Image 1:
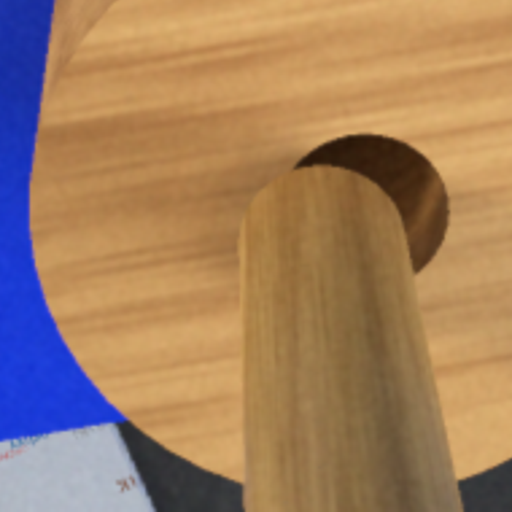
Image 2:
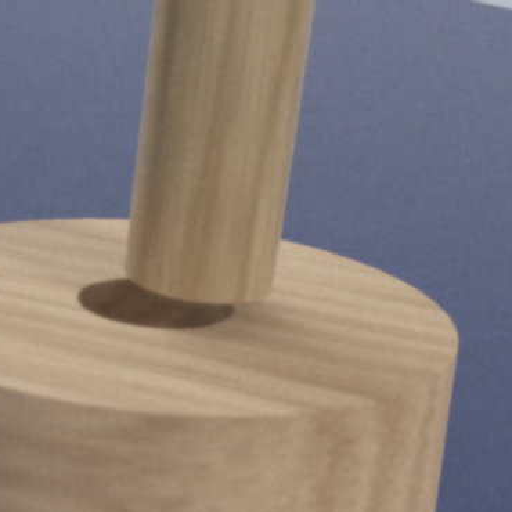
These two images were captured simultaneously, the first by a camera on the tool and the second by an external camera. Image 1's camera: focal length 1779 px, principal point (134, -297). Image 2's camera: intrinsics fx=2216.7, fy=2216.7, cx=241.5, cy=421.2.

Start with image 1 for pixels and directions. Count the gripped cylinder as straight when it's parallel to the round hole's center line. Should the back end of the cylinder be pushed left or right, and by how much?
Right, 2°
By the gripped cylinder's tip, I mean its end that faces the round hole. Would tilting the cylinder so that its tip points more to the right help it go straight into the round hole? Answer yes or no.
no
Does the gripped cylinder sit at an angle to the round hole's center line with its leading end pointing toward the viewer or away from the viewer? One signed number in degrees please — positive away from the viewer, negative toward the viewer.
1
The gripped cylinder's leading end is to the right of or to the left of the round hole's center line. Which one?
left
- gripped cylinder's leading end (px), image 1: (321, 242)
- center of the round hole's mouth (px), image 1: (363, 213)
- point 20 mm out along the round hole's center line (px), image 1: (394, 339)
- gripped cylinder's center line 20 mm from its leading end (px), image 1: (336, 374)
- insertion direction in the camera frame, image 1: [0.01, -0.20, 0.98]
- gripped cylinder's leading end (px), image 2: (198, 277)
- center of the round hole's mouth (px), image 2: (155, 302)
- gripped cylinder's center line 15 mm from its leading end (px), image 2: (218, 123)
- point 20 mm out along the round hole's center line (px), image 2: (173, 97)
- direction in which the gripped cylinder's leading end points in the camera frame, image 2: [-0.13, 0.92, 0.38]
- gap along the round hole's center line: 3.3 mm
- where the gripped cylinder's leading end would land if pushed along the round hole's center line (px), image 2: (195, 310)
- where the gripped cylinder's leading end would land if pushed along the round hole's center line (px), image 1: (318, 223)
